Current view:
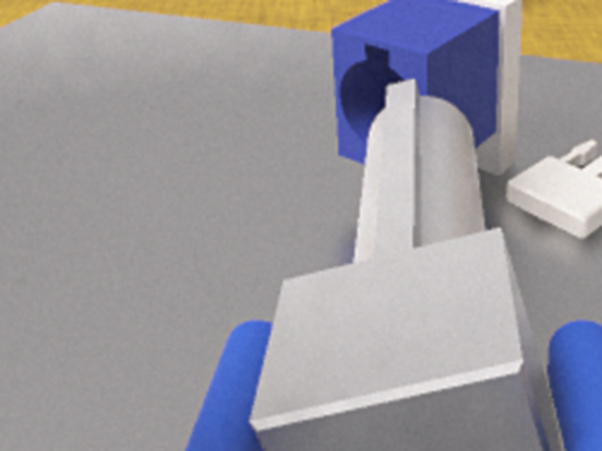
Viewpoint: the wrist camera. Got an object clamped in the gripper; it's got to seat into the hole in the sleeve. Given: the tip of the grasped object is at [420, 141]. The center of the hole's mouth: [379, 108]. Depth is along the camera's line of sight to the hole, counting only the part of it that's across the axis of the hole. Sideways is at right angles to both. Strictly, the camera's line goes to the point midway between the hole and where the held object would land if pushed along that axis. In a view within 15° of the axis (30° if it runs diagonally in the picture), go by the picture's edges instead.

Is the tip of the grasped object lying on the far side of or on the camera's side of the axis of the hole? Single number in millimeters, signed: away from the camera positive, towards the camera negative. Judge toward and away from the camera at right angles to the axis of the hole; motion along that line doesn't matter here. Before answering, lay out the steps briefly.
Leading end at [420, 141], hole at [379, 108]
Gap along the axis ≈ 7.8 mm
Pushed straight in, it lands at [436, 130]
Its miss has a component of 35.0 px towards the camera
Scale that way ≈ 2.46 px/mm
Offset = 35.0 / 2.46 = 14.2 mm
Answer: -14.2

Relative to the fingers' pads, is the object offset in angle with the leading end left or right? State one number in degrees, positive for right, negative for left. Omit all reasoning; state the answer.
0

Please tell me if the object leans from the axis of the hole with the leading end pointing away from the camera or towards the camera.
away

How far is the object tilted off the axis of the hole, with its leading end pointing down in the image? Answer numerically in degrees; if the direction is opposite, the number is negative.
-21

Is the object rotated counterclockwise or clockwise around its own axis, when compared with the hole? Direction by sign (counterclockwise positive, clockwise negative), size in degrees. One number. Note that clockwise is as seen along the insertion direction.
+16

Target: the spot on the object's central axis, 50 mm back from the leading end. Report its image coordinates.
[421, 247]

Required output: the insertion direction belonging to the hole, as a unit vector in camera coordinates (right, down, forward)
[0.57, -0.35, 0.74]

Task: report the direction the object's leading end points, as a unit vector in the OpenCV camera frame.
[0.00, -0.38, 0.92]

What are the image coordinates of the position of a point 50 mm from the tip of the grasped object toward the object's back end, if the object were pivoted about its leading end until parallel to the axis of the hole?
[298, 231]

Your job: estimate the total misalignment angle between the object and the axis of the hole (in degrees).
35 degrees
